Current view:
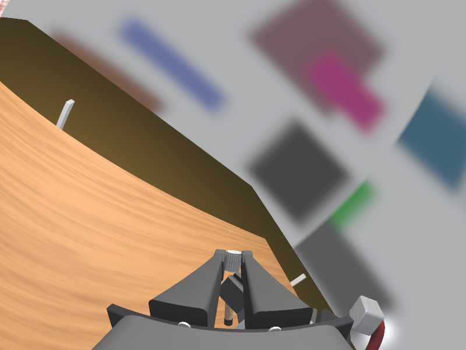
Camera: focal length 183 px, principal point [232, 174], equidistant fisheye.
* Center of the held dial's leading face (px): [231, 269]
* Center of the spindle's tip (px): [230, 276]
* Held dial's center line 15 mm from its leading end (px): [233, 255]
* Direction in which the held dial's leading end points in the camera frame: [-0.13, 0.97, -0.21]
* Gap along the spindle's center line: 7.6 mm
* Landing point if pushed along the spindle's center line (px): [231, 277]
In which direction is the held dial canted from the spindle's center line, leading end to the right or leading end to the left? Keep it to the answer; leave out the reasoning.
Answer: Left
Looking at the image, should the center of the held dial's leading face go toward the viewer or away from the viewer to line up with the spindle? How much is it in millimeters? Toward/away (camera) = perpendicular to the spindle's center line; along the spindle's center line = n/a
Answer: Unclear from this view: probably between 2.0 mm away and 14.0 mm away. A closer look or another angle would help.
